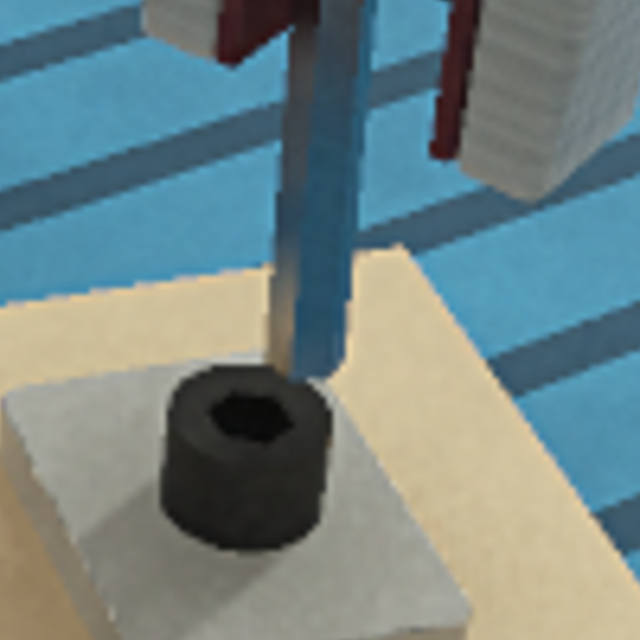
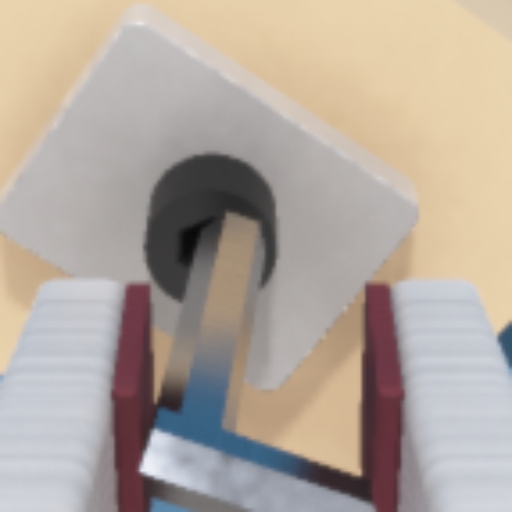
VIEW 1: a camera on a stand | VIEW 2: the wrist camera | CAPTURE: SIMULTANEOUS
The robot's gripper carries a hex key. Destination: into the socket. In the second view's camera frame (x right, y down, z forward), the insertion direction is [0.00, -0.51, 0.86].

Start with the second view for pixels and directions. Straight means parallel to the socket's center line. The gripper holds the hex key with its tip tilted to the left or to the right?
The tip is tilted to the right.
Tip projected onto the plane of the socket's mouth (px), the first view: [298, 406]

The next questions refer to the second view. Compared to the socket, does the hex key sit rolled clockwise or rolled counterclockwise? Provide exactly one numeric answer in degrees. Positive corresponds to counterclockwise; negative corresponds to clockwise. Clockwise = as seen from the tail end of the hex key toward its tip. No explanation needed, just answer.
16

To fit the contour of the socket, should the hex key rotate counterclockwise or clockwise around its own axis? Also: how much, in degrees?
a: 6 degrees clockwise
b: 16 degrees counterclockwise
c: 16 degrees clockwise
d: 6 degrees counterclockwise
c

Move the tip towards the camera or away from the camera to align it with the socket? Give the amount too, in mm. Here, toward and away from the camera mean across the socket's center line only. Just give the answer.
4.2 mm away

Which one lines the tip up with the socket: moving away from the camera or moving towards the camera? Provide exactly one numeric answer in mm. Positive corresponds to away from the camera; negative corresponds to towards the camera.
4.2

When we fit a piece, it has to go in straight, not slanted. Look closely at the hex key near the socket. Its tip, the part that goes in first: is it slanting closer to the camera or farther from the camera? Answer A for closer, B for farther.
B
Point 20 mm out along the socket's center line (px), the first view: [271, 248]
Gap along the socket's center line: 5.2 mm
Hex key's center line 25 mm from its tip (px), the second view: [213, 335]
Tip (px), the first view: [303, 364]
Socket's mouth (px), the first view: [251, 414]
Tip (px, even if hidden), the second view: [233, 240]
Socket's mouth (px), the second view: [210, 251]
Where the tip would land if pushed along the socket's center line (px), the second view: [234, 221]
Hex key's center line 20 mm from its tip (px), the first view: [318, 187]
